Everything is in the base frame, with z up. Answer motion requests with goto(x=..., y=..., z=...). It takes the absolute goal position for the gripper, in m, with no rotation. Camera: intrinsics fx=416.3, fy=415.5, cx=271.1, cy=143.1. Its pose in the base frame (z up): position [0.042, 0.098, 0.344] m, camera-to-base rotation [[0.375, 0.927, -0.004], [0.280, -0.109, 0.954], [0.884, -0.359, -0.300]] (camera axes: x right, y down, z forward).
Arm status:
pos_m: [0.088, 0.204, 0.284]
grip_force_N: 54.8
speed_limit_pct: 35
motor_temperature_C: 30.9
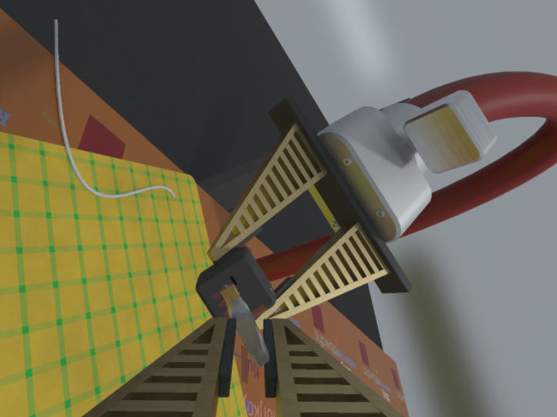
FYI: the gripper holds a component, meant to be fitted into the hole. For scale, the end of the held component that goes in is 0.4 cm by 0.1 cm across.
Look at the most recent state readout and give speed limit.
35%
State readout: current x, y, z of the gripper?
[0.088, 0.204, 0.284]
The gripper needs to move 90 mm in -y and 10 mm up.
goto(x=0.088, y=0.114, z=0.294)
